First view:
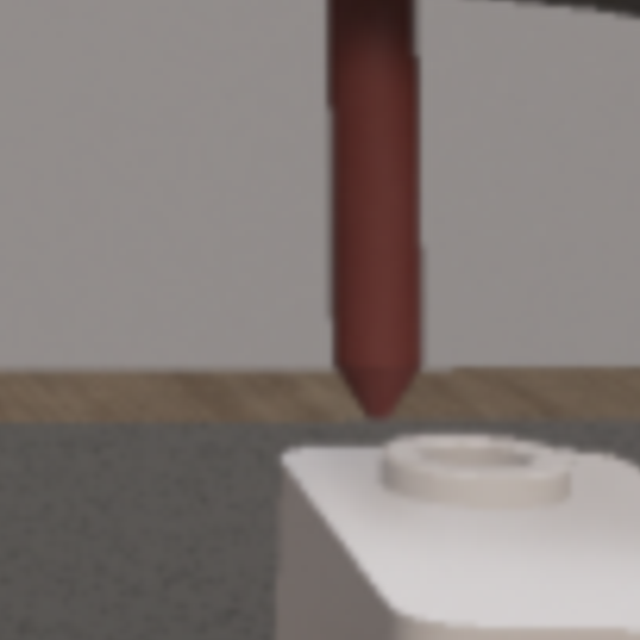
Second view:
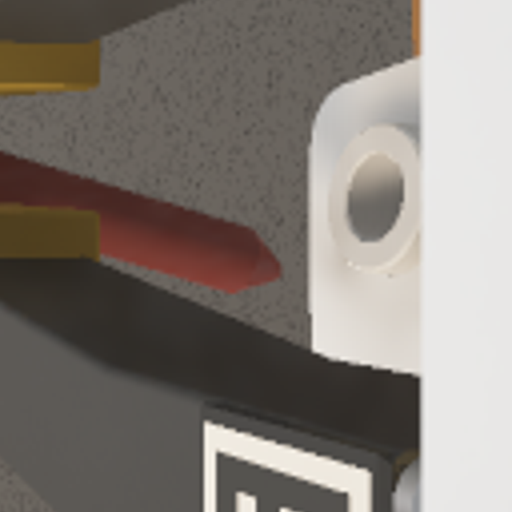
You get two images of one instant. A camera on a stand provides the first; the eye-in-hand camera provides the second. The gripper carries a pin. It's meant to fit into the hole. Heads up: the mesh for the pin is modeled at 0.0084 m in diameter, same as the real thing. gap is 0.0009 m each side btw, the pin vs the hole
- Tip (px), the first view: [378, 418]
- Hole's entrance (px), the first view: [476, 454]
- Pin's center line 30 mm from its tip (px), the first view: [373, 92]
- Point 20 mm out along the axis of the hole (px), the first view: [486, 244]
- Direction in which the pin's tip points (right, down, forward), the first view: [0.00, 1.00, -0.09]
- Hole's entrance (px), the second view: [372, 196]
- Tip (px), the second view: [277, 271]
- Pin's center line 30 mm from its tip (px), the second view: [47, 202]
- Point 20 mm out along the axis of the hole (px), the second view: [214, 174]
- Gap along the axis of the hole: 5.0 mm
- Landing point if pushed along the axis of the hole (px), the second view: [314, 276]
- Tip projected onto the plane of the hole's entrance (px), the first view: [376, 471]

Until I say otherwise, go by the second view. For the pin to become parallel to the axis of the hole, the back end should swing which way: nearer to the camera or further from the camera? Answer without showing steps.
Nearer

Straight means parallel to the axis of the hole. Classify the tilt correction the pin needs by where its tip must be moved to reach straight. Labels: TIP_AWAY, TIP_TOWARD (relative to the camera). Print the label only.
TIP_AWAY

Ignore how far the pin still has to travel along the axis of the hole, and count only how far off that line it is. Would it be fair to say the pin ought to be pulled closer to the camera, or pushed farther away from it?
pulled

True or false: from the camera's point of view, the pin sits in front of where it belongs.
False

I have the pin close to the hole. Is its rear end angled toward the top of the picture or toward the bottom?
Top

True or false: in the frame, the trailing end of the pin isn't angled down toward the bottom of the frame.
True

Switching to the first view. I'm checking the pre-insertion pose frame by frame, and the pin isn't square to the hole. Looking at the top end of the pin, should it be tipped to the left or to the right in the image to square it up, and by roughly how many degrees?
To the right, about 3.4°

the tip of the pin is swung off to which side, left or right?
right

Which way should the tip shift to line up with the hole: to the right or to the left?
Right
